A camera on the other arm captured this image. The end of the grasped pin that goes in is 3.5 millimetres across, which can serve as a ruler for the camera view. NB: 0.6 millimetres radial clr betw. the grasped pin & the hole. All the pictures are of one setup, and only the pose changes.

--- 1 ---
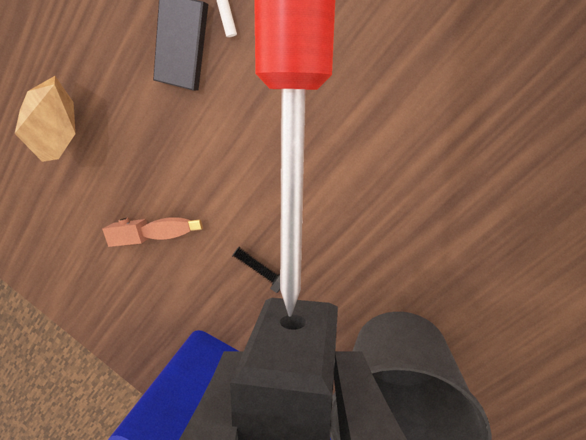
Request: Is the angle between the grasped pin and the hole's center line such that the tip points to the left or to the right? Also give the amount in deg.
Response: 0°
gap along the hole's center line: 1.2 mm

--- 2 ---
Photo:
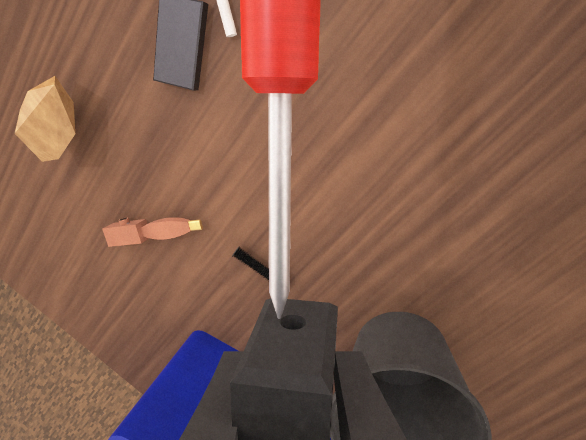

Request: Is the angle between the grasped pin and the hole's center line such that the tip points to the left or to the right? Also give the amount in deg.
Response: 0°
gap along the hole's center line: 0.6 mm

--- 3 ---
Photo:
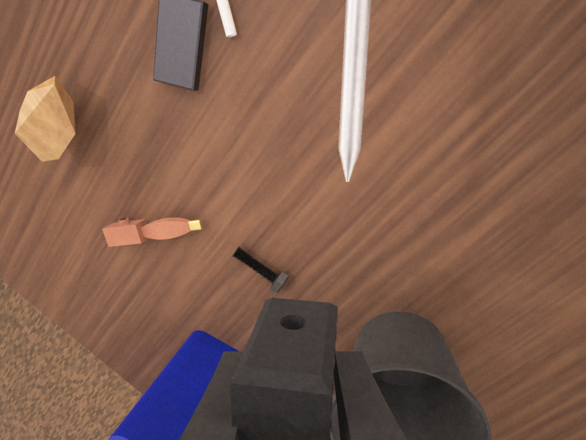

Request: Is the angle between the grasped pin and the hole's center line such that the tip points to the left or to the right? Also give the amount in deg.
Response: 0°
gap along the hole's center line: 24.9 mm

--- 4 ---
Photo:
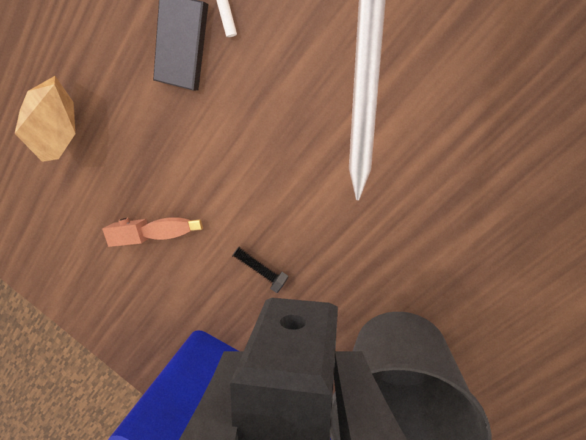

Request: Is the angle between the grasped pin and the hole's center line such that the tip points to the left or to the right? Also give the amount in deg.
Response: 0°
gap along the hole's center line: 22.0 mm

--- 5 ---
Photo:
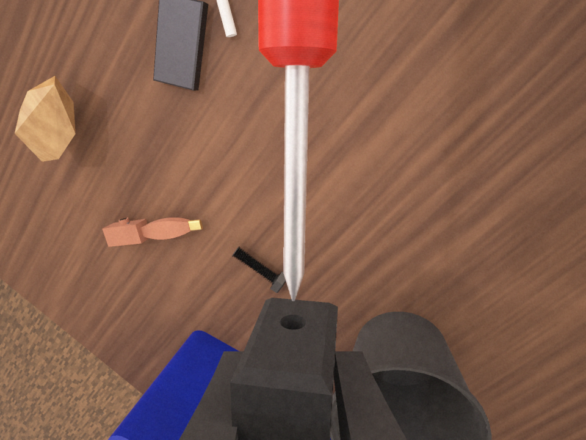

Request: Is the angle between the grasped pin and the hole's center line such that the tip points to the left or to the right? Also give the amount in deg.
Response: 0°
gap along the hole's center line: 4.3 mm
